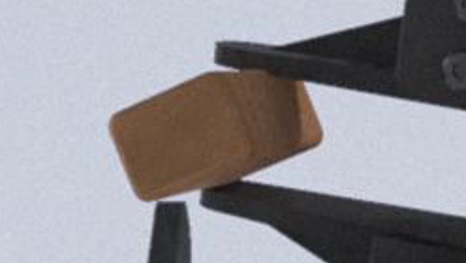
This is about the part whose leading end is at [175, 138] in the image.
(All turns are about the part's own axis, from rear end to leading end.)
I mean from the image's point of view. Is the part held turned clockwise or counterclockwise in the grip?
Counterclockwise
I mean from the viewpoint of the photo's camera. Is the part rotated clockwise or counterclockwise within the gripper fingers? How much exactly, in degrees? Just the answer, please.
Counterclockwise, 31 deg
